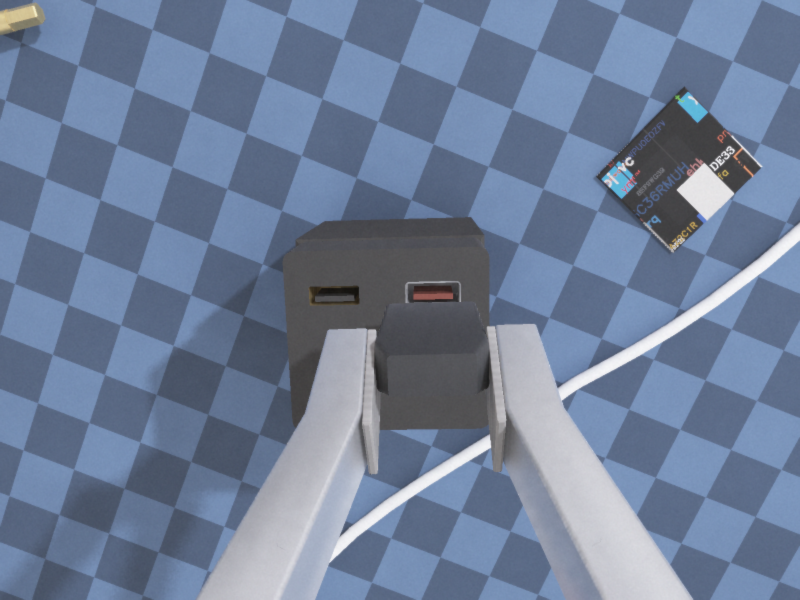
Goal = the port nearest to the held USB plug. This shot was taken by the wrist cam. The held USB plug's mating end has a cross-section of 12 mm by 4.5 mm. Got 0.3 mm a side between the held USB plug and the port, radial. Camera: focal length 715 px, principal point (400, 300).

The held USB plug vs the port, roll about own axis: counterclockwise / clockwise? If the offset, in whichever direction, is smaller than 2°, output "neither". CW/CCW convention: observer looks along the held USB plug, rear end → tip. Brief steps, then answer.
Across its tip, its midline runs from (404, 312) to (457, 311)
Matched to the port, that would run from (404, 312) to (457, 311)
So it's rolled about 0°
Answer: neither
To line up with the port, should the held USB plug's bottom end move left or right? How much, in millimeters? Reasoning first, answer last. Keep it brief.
Tip at (431, 311), port at (433, 293)
Gap along the axis ≈ 11.5 mm
Pushed straight in, it lands at (430, 301)
Its miss has a component of 2.3 px left
Scale that way ≈ 4.13 px/mm
Offset = 2.3 / 4.13 = 0.6 mm
Answer: right, 0.6 mm
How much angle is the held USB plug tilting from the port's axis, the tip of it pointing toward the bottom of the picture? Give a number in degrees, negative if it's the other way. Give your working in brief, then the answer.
Tip at (431, 311)
30 mm back along its center line: (431, 345)
If it were straight, that would be at (432, 346)
The difference has a component of 1.1 px toward the top of the picture
At about 5.22 px/mm, that's 1.1 / 5.22 = 0.2 mm
Its rear end leans asin(0.2 / 30) = 0° that way
Answer: 0
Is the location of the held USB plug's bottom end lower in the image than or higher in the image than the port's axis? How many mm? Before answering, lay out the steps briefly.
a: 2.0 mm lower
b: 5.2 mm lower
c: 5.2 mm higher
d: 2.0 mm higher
Tip at (431, 311), port at (433, 293)
Gap along the axis ≈ 11.5 mm
Pushed straight in, it lands at (430, 301)
Its miss has a component of 8.2 px toward the bottom of the picture
Scale that way ≈ 4.05 px/mm
Offset = 8.2 / 4.05 = 2.0 mm
Answer: a
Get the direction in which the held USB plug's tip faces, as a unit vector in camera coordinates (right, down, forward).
[0.04, -0.19, 0.98]
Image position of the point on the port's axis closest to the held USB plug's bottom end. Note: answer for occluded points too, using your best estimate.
(433, 303)
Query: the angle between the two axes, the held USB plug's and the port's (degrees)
0°
